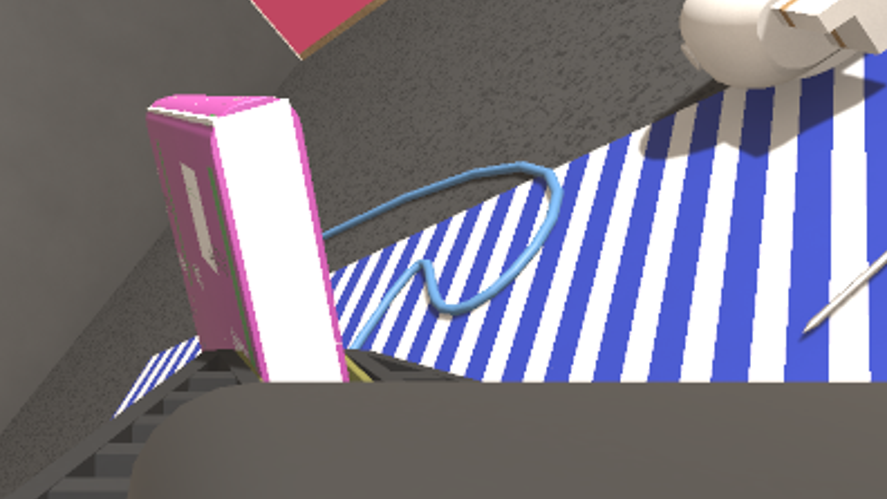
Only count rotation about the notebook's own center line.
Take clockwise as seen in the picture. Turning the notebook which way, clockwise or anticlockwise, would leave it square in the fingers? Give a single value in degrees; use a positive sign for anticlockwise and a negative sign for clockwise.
-15.7
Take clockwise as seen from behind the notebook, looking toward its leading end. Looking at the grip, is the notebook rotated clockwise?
no
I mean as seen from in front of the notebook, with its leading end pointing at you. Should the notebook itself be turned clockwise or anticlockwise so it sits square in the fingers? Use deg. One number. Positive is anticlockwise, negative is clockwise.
15.7
